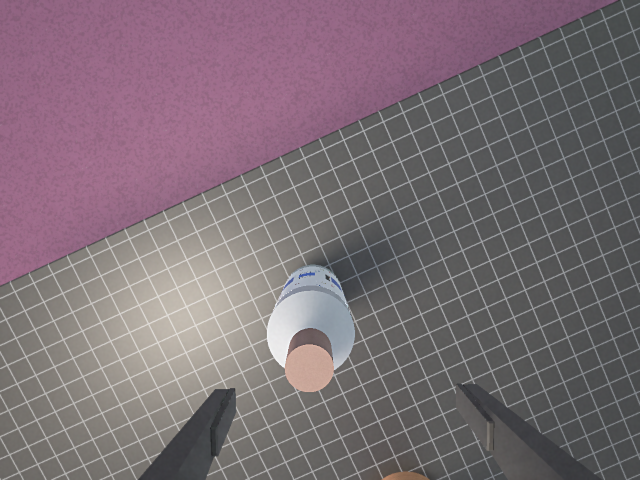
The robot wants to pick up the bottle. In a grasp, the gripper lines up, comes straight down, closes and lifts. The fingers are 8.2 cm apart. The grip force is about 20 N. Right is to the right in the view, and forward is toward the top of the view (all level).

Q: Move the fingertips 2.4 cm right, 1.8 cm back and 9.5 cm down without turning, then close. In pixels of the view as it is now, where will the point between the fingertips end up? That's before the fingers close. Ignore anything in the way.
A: [370, 348]

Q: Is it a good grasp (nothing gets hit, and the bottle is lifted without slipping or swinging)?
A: No

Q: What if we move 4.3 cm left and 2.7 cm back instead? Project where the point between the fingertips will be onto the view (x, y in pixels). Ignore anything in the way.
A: [231, 466]

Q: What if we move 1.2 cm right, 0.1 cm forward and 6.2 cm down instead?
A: [358, 337]

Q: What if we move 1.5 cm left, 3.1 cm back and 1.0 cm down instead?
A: [307, 457]

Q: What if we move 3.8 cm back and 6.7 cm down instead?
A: [335, 402]
